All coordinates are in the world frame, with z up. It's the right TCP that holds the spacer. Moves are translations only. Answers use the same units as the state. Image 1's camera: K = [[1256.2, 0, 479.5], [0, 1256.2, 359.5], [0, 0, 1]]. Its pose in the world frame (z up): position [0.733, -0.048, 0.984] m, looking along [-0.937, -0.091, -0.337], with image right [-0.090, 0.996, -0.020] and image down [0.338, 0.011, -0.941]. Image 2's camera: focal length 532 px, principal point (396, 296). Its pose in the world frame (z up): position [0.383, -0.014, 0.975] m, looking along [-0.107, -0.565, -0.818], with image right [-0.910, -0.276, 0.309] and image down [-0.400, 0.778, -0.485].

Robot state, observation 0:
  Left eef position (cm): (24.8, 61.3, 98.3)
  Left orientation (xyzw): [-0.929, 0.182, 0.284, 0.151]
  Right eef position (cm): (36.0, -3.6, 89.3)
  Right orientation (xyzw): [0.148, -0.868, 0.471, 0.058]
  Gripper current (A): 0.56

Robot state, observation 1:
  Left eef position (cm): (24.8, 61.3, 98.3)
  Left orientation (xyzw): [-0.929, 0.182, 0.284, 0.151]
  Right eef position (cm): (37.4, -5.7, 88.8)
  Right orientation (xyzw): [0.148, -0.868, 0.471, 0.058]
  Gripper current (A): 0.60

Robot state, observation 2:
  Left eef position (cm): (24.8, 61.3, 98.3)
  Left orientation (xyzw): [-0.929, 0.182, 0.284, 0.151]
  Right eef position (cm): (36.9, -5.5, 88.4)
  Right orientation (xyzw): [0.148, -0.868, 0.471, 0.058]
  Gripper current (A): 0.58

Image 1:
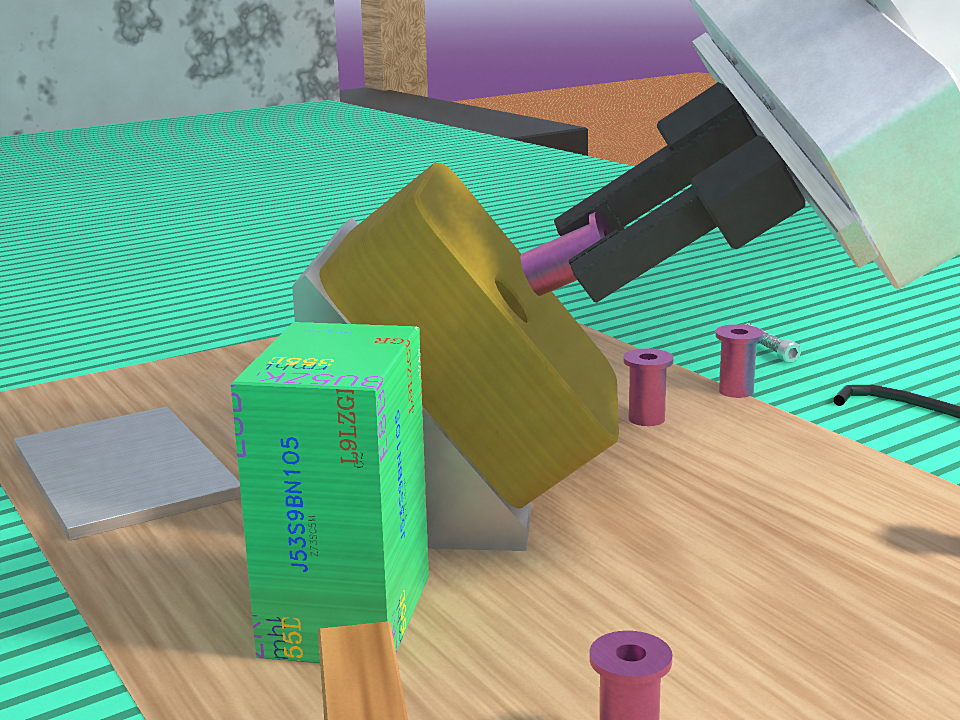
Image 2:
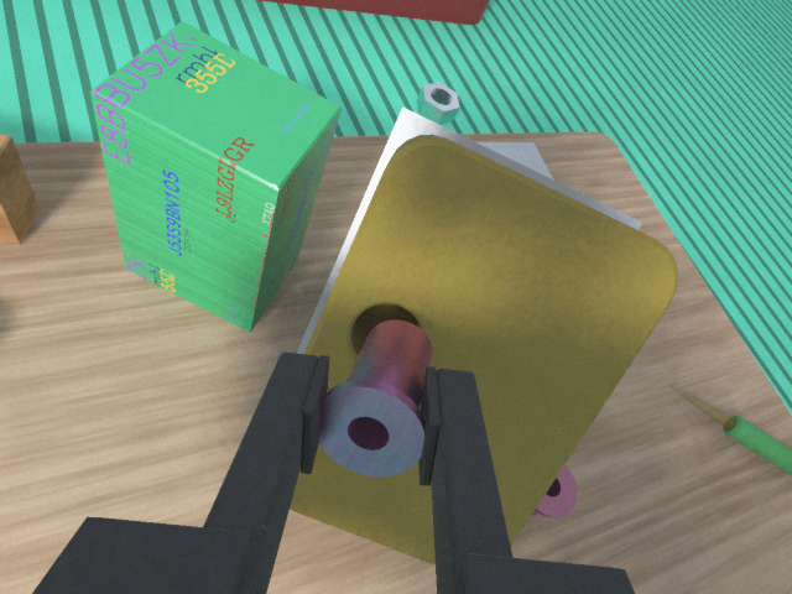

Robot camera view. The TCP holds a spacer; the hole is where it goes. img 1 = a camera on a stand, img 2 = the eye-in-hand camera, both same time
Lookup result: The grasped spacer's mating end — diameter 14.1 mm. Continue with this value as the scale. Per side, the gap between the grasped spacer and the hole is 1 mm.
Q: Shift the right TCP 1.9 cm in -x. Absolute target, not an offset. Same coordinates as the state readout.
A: (35.0, -5.5, 88.4)
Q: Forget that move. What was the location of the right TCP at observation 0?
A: (36.0, -3.6, 89.3)
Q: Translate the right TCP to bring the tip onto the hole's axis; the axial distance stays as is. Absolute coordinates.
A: (37.1, -5.3, 88.2)
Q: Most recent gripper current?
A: 0.58 A
